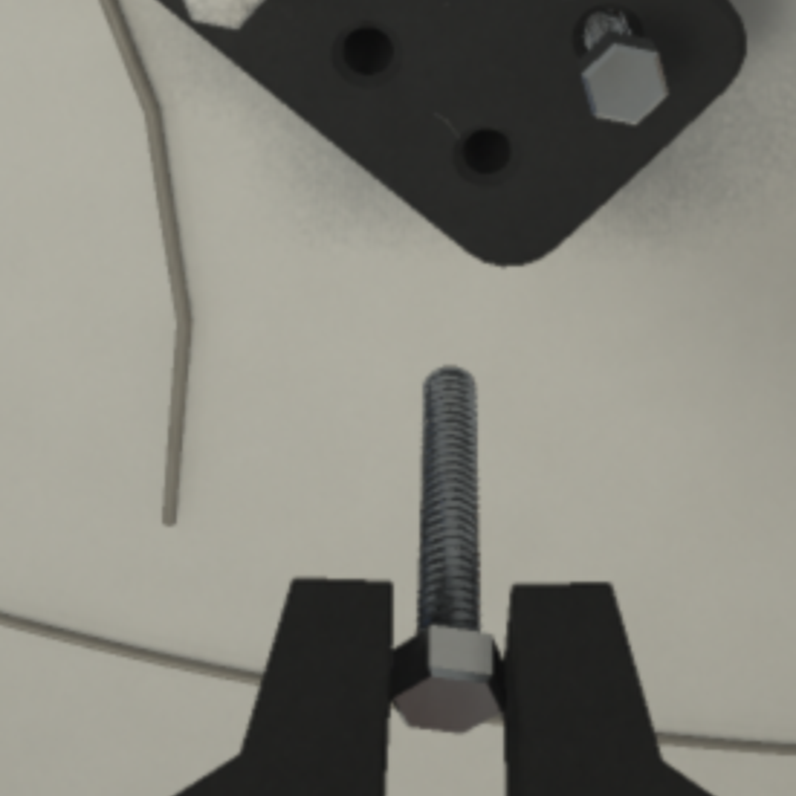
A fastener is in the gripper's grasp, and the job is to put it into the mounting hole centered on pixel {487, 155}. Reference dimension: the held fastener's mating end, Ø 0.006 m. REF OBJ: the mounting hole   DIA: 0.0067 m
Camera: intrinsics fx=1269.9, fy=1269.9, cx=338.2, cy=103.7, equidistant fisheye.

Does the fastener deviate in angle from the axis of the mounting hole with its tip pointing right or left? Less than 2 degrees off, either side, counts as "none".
none
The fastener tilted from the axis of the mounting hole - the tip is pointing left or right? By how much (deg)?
right, 0.5 degrees
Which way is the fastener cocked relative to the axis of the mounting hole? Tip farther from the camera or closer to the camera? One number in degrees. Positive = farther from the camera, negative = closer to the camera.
-5.1
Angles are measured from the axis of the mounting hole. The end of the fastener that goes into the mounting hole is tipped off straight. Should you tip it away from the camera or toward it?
away
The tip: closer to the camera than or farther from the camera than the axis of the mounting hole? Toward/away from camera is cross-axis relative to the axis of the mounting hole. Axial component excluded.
farther
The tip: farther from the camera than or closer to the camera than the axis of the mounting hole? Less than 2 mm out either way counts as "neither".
farther
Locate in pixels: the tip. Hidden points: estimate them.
(449, 384)
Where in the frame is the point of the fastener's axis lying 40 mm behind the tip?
(447, 679)
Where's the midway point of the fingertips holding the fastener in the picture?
(449, 634)
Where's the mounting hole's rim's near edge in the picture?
(486, 132)
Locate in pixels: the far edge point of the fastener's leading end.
(451, 403)
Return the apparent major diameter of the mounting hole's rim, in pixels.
50 px
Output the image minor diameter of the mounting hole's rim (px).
45 px
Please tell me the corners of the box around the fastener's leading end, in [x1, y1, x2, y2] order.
[424, 365, 475, 403]
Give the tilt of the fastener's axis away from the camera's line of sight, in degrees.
41.0 degrees
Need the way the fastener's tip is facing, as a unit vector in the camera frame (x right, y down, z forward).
[0.07, -0.48, 0.88]
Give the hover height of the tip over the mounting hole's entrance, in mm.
38.8 mm
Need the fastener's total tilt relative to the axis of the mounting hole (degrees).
5.1 degrees
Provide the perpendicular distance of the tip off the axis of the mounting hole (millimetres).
10.8 mm
